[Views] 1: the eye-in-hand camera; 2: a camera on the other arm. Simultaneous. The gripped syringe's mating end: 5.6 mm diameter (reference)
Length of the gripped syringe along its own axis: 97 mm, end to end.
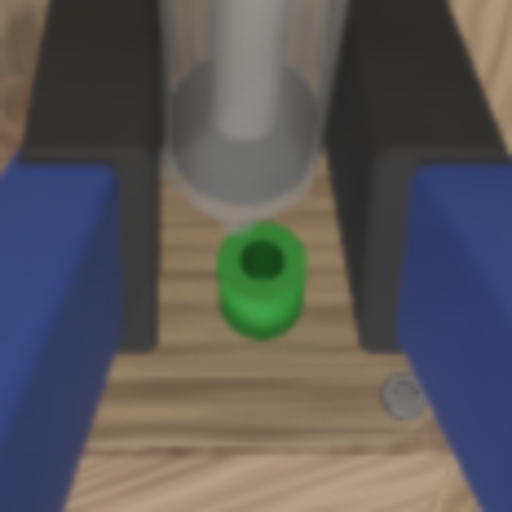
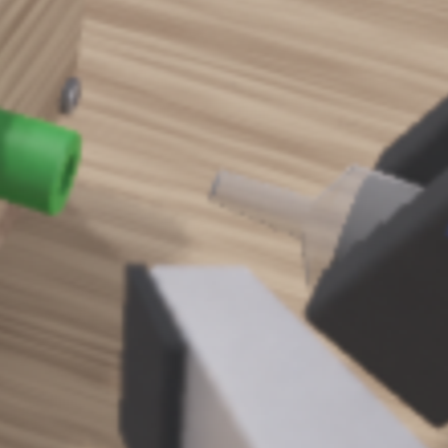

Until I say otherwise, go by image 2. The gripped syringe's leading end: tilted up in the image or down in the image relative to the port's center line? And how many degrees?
3° up

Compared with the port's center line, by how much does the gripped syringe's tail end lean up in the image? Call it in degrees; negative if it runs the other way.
-3

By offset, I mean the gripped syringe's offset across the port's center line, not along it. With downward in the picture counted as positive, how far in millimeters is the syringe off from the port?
-4 mm
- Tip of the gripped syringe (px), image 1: [235, 217]
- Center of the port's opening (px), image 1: [262, 260]
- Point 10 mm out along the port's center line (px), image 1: [263, 227]
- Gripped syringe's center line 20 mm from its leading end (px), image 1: [242, 129]
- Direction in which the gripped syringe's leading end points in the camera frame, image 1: [0.00, 0.58, 0.81]
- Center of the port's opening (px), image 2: [67, 174]
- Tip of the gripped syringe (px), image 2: [214, 186]
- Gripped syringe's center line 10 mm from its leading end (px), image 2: [289, 212]
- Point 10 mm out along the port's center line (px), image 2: [139, 197]
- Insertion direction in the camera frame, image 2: [-0.89, -0.28, 0.36]
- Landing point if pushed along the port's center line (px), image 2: [78, 144]
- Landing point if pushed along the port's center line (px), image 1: [236, 280]
